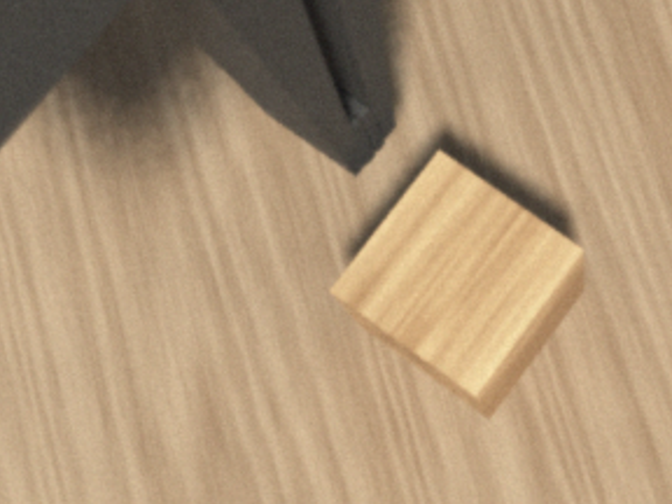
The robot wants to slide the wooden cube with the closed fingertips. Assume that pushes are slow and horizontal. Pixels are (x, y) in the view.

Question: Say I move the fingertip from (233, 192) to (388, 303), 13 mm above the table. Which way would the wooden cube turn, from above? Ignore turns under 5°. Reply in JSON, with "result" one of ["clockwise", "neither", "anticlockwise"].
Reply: {"result": "anticlockwise"}

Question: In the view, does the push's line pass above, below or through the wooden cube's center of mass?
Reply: Below it

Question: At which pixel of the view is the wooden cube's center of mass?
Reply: (465, 290)
